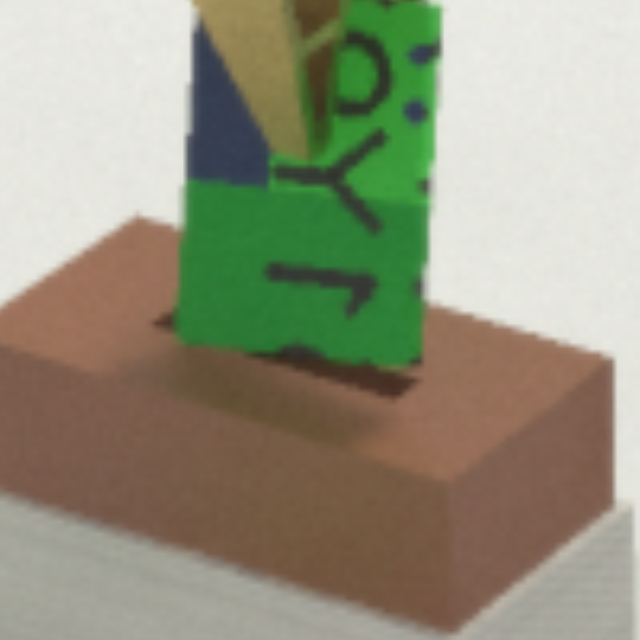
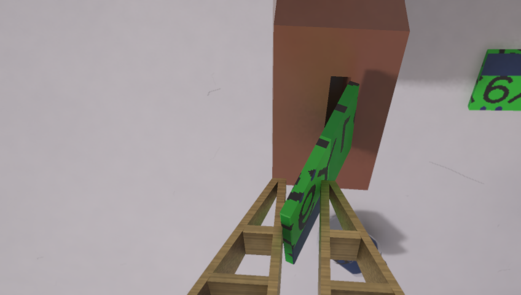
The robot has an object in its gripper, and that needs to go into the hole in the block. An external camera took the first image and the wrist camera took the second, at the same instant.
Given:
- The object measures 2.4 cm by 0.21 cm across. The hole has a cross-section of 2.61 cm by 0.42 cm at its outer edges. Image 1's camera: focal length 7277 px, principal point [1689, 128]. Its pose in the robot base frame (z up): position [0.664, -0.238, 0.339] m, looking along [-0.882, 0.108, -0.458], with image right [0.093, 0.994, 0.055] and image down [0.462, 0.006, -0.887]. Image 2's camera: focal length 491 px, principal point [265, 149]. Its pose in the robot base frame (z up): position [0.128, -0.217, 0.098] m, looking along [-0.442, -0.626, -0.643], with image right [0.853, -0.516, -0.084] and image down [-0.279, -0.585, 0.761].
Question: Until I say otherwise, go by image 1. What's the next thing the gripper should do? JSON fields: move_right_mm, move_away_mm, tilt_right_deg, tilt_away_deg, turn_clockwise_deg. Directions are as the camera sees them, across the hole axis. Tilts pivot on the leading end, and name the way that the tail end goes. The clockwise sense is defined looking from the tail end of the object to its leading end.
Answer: {"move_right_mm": -1.0, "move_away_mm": 4.6, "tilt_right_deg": -6, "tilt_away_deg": -24, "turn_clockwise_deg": 2}
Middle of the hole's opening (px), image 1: [285, 352]
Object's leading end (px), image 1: [296, 355]
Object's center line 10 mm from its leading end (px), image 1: [303, 242]
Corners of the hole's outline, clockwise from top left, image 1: [148, 325], [177, 305], [422, 380], [394, 400]
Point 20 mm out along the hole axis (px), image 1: [277, 152]
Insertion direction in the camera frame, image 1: [-0.06, 0.89, 0.46]
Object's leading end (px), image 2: [350, 117]
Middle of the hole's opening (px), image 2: [334, 120]
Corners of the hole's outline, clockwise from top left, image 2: [330, 76], [351, 77], [337, 156], [320, 155]
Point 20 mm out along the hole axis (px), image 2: [335, 191]
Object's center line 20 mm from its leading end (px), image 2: [313, 190]
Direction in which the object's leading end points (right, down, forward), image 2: [0.45, -0.77, 0.44]
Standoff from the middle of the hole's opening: 2.2 mm
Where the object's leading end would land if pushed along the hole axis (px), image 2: [350, 109]
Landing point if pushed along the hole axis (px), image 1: [297, 377]
